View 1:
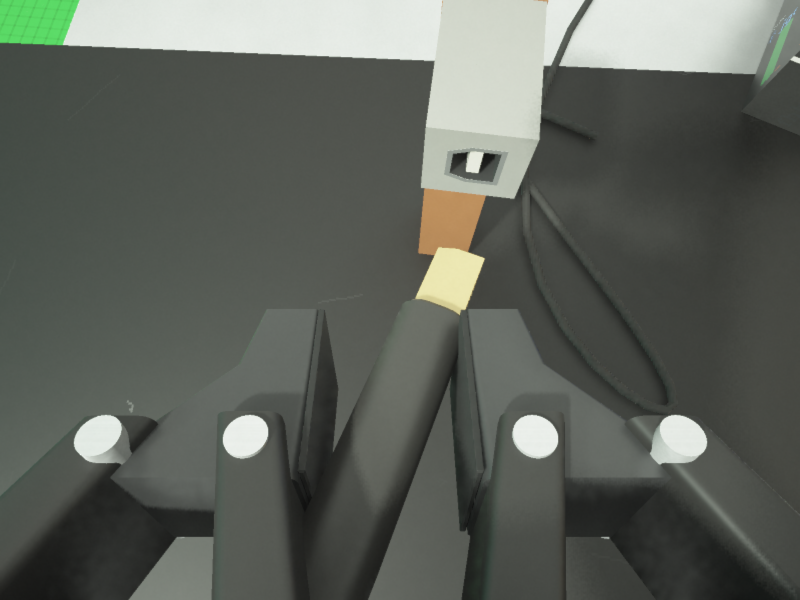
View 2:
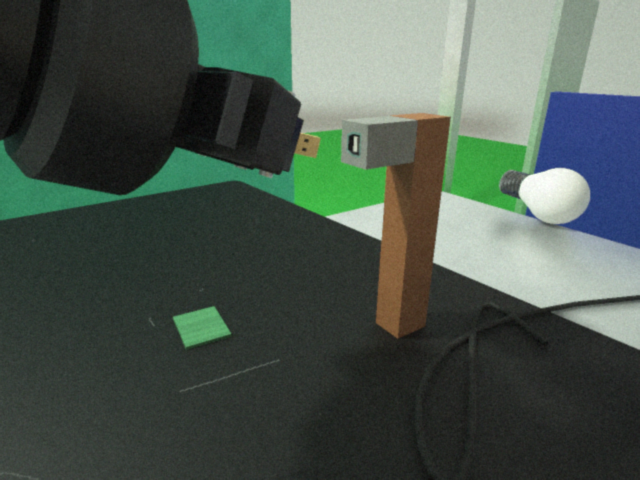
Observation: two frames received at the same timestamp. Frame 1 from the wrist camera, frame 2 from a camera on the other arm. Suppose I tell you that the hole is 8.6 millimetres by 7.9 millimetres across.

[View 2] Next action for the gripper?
Tilt the gripped part's tail end 18 degrees down in the image and 11 degrees closer to the camera, pivoting on its leading end. Shift the gripped part 0.8 mm down in the image and 0.9 mm closer to the camera. Then push it straight in.
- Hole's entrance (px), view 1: [474, 166]
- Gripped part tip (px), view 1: [458, 264]
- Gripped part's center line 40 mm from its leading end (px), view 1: [355, 510]
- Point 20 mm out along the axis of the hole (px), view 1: [463, 274]
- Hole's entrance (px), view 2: [353, 144]
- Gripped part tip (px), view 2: [315, 146]
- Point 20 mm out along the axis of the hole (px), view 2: [314, 149]
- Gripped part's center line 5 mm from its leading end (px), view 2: [304, 144]
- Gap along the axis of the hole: 18.8 mm
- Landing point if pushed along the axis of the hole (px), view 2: [352, 142]
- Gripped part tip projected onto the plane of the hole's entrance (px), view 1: [468, 163]
